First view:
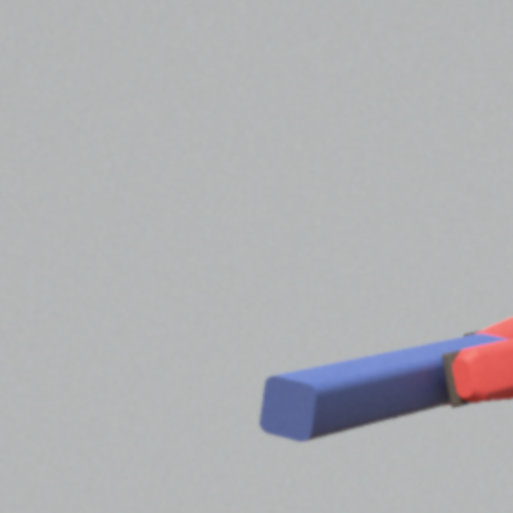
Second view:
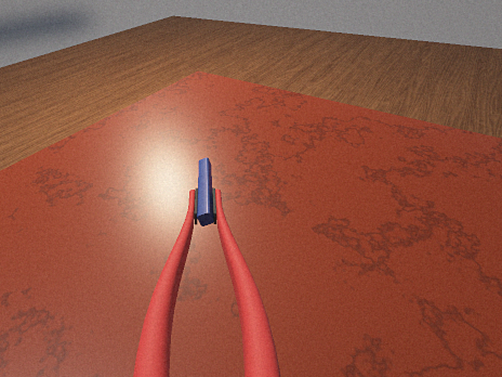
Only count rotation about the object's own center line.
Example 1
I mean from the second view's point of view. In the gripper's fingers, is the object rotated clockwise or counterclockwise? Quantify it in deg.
counterclockwise, 21.8 degrees
